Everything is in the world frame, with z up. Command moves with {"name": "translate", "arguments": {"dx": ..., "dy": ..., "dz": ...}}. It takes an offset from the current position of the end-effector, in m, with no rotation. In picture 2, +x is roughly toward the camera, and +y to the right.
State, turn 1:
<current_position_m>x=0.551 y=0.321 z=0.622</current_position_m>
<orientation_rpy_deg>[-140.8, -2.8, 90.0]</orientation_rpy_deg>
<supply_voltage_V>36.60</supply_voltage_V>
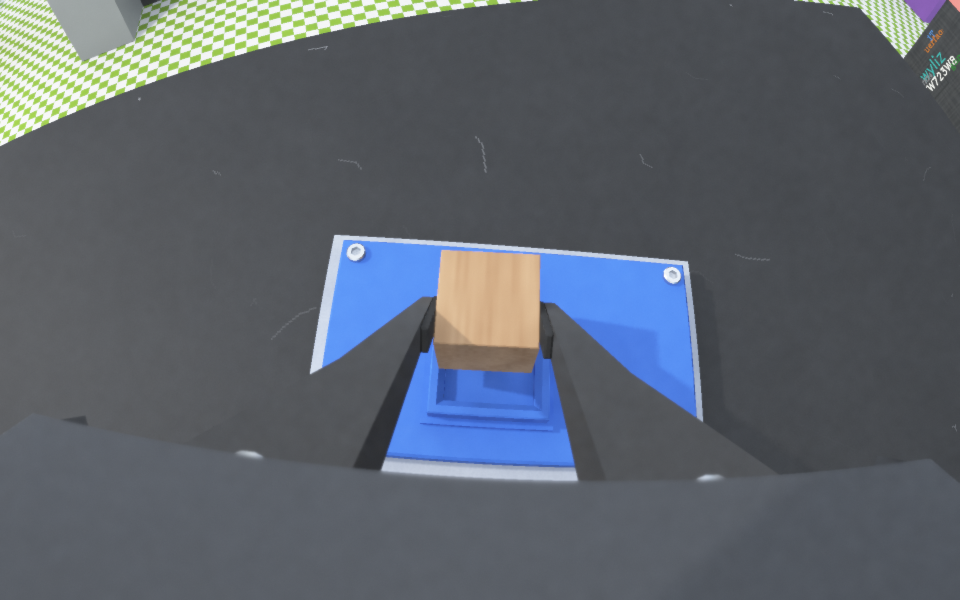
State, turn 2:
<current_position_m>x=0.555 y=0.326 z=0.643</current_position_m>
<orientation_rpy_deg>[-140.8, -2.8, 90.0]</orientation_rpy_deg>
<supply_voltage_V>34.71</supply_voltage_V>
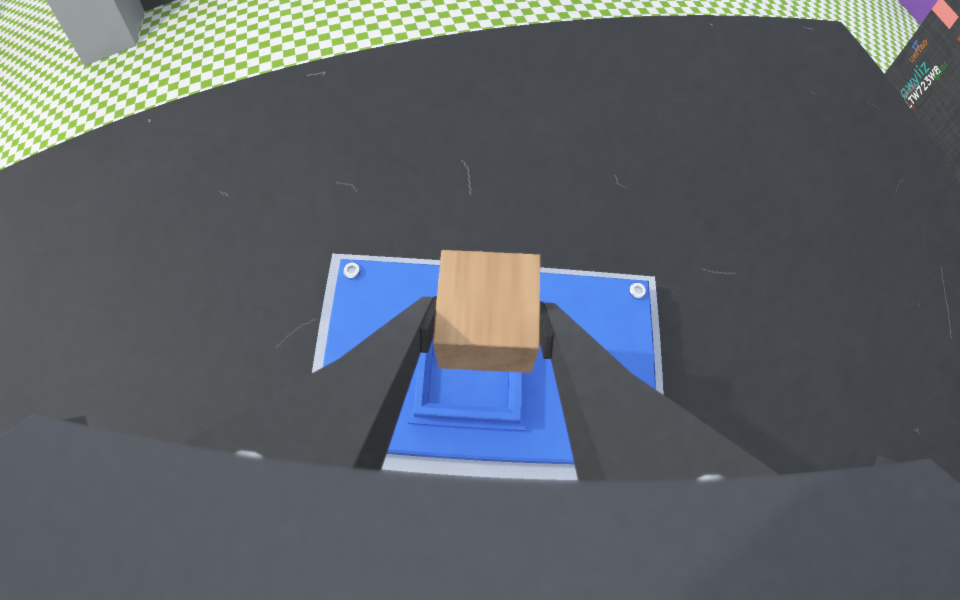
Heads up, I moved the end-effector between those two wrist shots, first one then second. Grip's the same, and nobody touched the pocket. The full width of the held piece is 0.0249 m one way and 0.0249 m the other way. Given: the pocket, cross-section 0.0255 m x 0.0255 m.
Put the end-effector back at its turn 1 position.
{"name": "translate", "arguments": {"dx": -0.004, "dy": -0.005, "dz": -0.021}}
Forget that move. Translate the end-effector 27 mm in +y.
{"name": "translate", "arguments": {"dx": 0.000, "dy": 0.027, "dz": 0.000}}
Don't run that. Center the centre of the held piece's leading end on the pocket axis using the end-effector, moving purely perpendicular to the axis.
{"name": "translate", "arguments": {"dx": 0.003, "dy": -0.003, "dz": 0.000}}
